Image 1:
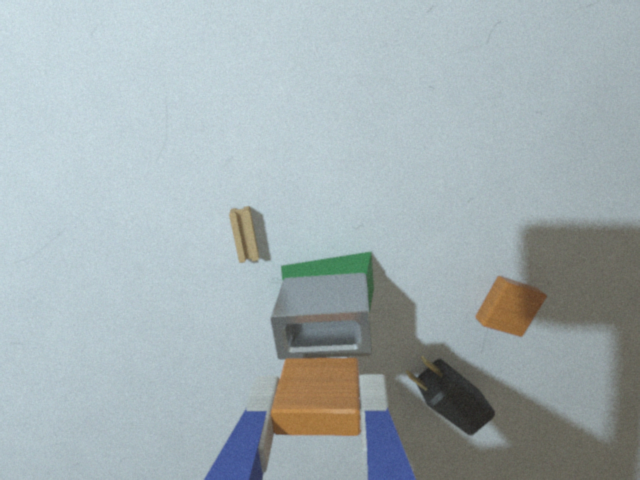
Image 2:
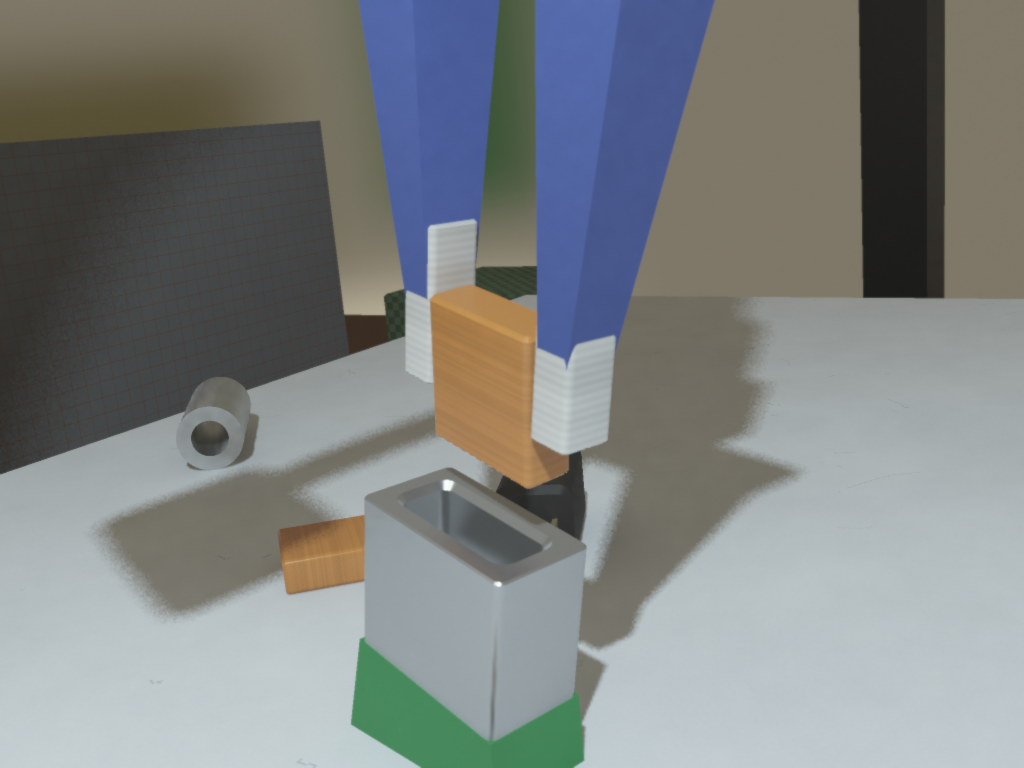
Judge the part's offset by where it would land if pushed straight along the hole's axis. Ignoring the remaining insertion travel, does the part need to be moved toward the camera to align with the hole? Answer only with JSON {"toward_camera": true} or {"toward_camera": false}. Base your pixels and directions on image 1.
{"toward_camera": true}
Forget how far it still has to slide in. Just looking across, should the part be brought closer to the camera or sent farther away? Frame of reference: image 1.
closer
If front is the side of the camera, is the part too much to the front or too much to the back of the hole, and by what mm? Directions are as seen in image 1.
Too much to the back, 6.6 mm.
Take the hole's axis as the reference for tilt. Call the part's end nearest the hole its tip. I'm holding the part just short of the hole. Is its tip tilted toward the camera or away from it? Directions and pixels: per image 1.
Away from the camera.
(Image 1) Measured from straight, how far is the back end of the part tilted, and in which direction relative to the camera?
4°, toward the camera
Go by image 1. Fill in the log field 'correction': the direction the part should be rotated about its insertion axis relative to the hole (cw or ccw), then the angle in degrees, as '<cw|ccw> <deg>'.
ccw 3
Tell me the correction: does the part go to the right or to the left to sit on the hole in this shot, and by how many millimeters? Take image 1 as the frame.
To the left, 1.6 millimeters
